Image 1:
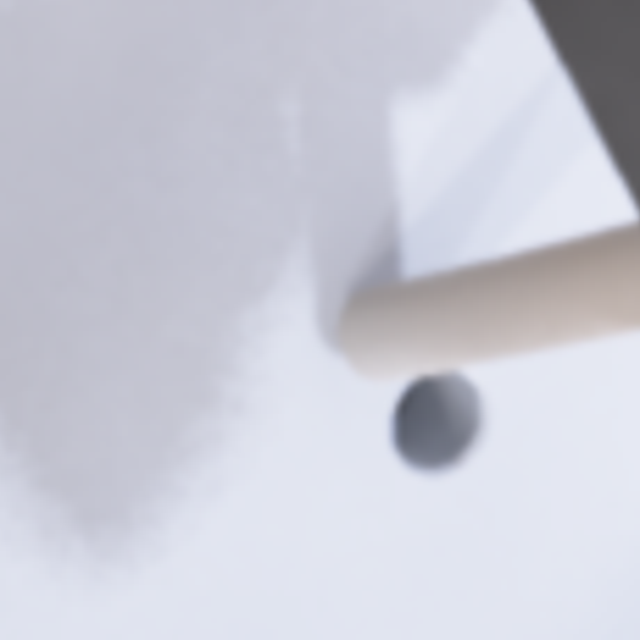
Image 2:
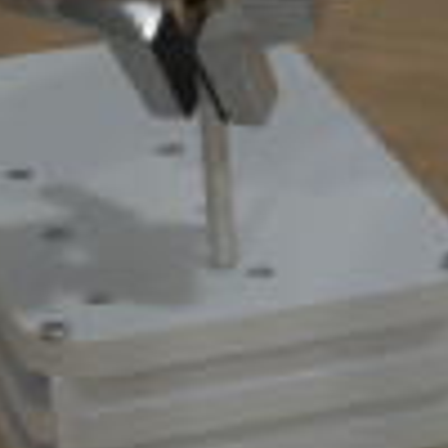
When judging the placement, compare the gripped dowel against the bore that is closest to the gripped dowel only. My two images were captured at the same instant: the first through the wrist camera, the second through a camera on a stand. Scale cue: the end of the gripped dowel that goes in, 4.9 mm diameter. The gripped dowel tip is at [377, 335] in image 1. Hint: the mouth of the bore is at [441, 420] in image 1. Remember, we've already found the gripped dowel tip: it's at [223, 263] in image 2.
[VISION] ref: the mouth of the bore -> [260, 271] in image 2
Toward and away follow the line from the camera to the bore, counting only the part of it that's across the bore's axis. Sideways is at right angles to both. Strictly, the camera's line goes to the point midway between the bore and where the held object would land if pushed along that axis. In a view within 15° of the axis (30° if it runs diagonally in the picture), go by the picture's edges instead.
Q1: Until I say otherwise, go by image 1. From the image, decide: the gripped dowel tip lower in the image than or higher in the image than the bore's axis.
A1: higher
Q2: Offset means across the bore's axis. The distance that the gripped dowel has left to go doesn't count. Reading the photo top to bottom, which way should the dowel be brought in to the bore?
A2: Toward the bottom
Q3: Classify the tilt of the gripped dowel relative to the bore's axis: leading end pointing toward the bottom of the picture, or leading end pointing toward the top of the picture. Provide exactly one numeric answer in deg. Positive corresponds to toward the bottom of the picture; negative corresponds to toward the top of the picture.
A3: 22
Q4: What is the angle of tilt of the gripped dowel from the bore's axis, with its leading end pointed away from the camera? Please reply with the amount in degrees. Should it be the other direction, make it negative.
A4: -1
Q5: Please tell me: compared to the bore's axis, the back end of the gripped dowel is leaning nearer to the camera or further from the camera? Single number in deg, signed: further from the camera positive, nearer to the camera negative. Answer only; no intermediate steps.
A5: 1
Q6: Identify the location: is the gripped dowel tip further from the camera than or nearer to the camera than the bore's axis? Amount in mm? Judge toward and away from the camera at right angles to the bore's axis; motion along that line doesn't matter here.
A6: nearer, 6.5 mm
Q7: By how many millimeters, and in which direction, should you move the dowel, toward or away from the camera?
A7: 6.5 mm away from the camera
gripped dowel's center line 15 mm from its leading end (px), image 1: [597, 285]
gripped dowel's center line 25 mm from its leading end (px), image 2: [213, 128]
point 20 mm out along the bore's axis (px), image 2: [254, 171]
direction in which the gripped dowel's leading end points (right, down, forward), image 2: [0.08, 1.00, 0.03]
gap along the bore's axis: 1.1 mm
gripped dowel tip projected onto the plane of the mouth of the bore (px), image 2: [223, 268]
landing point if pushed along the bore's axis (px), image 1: [366, 330]
